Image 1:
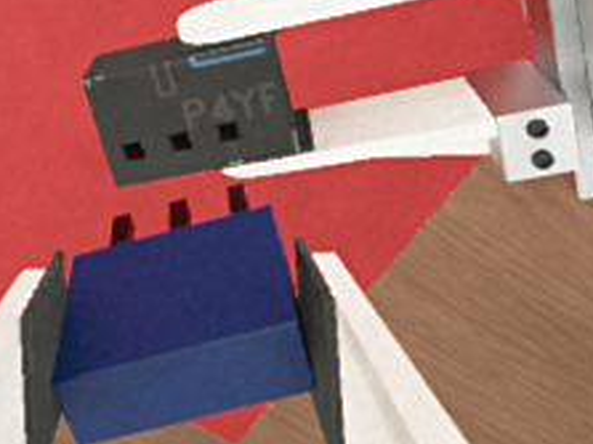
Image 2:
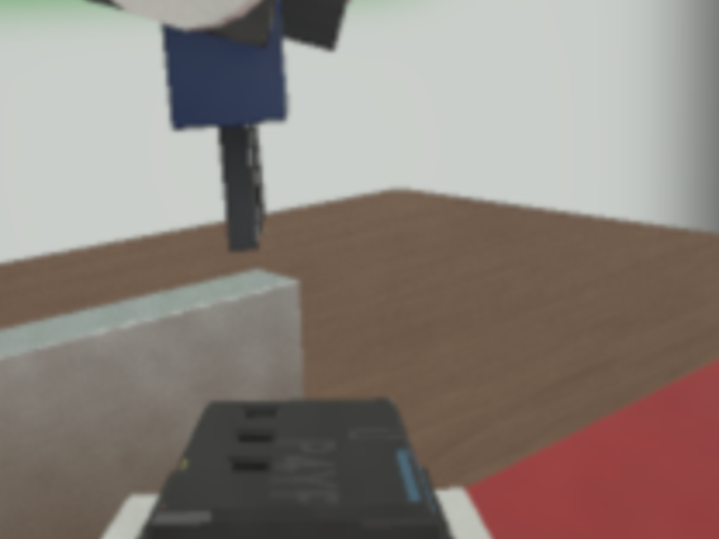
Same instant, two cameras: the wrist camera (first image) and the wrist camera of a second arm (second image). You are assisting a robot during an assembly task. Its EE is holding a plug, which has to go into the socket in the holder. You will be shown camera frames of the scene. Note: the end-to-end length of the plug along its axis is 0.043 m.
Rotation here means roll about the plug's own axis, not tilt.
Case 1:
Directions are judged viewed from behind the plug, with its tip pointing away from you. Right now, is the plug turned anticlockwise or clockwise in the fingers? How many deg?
anticlockwise, 13°
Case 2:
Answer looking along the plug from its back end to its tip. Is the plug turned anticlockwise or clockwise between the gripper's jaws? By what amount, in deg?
anticlockwise, 13°
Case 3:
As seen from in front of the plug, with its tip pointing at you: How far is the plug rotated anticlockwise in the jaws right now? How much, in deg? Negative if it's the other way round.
-13
